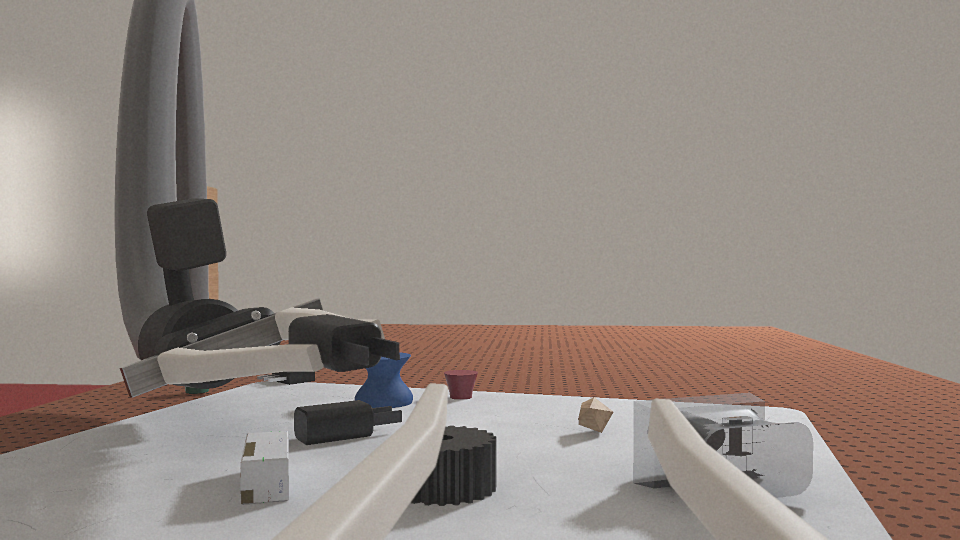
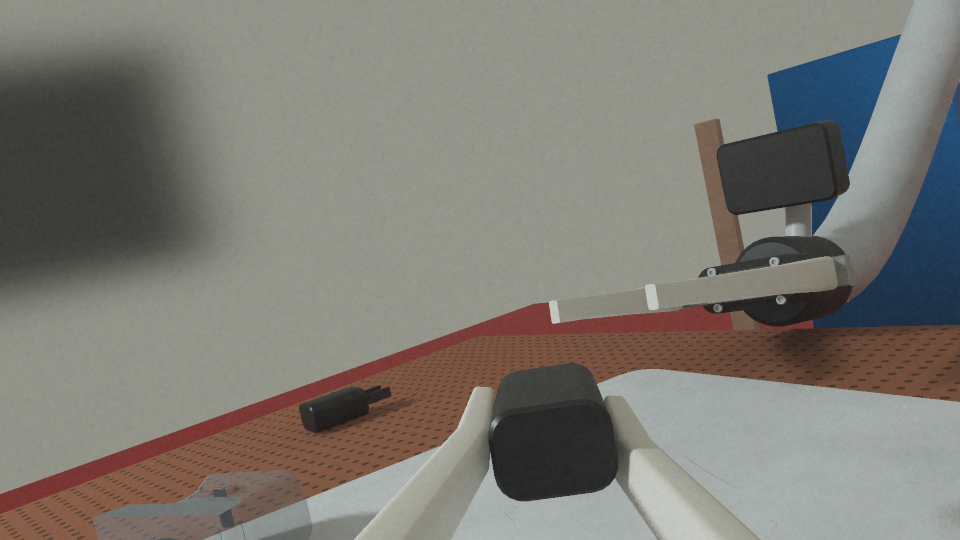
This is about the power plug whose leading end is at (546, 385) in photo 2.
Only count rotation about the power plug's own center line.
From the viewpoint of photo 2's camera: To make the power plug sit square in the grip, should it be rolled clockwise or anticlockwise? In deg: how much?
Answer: clockwise, 13°
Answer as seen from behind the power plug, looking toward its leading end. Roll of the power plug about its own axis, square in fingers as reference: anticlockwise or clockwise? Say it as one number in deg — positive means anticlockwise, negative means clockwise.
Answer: 13
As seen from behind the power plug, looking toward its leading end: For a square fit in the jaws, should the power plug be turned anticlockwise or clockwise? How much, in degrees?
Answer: clockwise, 13°
